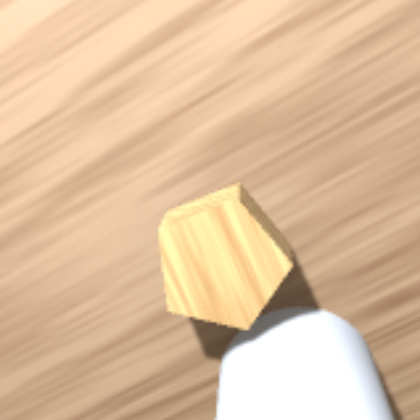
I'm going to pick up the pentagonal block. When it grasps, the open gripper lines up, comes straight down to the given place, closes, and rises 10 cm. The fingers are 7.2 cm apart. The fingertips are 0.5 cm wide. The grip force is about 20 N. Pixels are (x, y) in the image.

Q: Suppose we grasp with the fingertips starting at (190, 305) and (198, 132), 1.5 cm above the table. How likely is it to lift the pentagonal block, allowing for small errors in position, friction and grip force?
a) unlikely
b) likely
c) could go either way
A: c
